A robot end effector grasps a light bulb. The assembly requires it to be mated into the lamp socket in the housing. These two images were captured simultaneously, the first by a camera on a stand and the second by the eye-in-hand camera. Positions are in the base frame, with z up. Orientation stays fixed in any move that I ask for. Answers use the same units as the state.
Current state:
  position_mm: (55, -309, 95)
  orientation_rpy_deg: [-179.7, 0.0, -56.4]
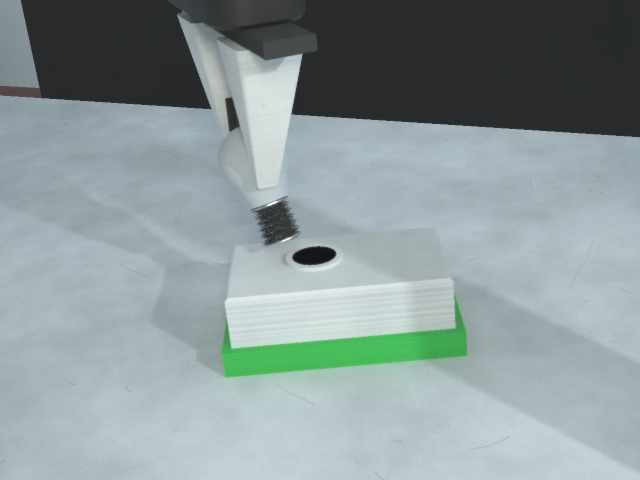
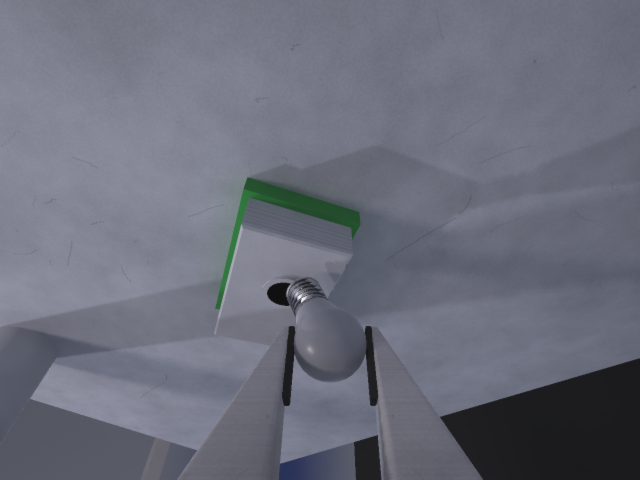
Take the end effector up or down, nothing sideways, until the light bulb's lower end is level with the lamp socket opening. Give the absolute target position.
(55, -309, 90)
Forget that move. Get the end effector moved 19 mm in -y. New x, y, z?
(55, -328, 95)
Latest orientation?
[-179.7, 0.0, -56.4]
